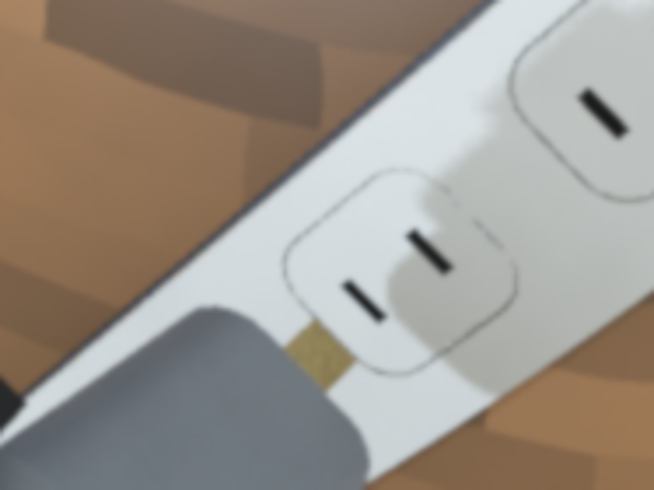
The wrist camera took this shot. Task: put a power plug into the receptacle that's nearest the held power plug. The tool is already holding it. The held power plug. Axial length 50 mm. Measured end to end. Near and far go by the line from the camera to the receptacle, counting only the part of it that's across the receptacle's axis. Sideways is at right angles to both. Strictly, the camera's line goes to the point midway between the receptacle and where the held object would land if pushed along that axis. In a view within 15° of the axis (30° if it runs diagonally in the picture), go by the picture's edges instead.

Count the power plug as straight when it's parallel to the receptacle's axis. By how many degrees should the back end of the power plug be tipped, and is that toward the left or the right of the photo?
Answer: 4.8°, toward the right.
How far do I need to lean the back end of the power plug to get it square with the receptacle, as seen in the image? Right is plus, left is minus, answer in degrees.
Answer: 4.8°
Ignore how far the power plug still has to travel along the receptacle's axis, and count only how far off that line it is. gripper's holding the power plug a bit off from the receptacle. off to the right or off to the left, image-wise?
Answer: to the left
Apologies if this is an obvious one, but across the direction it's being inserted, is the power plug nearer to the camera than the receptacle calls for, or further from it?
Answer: further
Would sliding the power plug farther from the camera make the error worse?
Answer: Yes
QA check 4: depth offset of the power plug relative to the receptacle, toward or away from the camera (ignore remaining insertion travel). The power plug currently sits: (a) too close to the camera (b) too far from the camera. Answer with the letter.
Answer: b
